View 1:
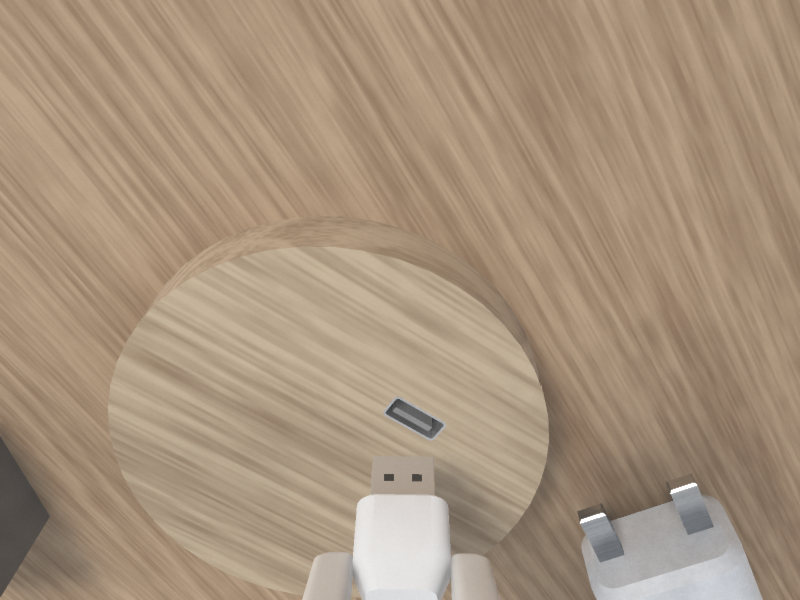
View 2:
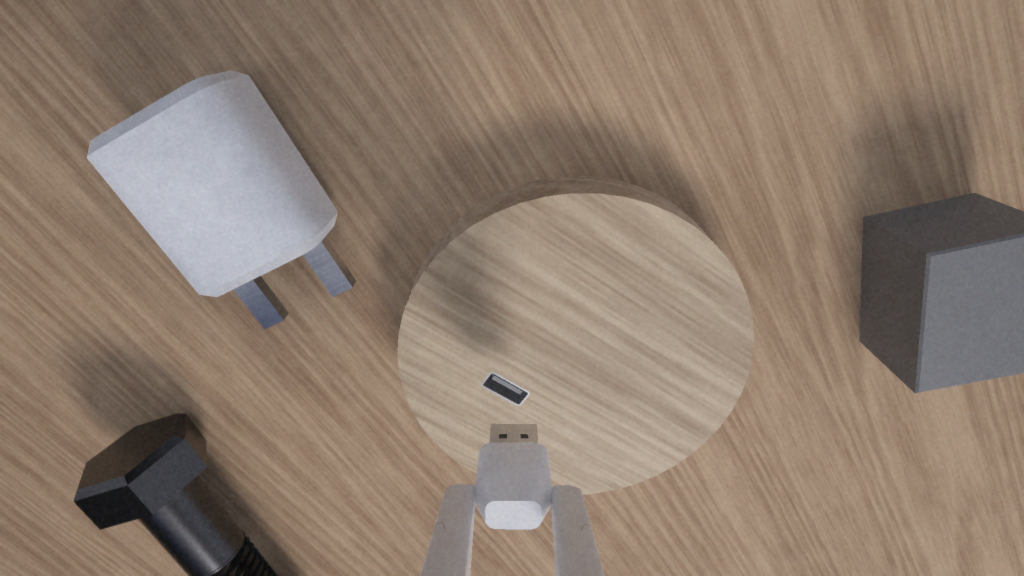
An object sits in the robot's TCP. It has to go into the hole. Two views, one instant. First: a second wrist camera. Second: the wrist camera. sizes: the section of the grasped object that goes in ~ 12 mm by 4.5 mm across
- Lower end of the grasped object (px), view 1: x=403, y=463
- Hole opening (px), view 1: x=414, y=418
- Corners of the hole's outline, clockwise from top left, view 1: x=397, y=397, x=444, y=424, x=431, y=439, x=384, y=413
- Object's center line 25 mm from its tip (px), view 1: x=401, y=573
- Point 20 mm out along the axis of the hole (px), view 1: x=414, y=482
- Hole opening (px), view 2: x=505, y=389
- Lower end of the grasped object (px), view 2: x=513, y=430
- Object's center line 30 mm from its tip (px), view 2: x=513, y=513
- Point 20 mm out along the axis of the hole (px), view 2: x=505, y=436
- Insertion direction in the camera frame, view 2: [0.00, -0.44, 0.90]
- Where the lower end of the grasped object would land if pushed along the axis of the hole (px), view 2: x=513, y=392
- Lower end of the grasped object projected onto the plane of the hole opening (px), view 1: x=404, y=413
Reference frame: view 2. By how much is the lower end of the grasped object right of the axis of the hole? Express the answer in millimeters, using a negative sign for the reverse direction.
2
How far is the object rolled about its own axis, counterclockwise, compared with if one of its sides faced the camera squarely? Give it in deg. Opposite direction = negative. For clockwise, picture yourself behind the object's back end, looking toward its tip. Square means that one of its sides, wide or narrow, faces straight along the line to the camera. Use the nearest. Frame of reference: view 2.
0
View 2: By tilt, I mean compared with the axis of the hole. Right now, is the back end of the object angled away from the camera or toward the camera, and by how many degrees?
Toward the camera, 6 degrees
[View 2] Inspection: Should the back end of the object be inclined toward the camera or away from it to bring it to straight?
The back end should be inclined 6° away from the camera.
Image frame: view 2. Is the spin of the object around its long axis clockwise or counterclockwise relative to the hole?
Counterclockwise
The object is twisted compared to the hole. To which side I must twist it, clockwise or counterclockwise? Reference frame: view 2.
Clockwise
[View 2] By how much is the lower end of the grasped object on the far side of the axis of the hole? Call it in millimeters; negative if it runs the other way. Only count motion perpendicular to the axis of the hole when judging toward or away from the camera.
1
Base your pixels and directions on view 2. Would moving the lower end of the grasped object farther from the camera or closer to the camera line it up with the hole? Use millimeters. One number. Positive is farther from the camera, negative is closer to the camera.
-1
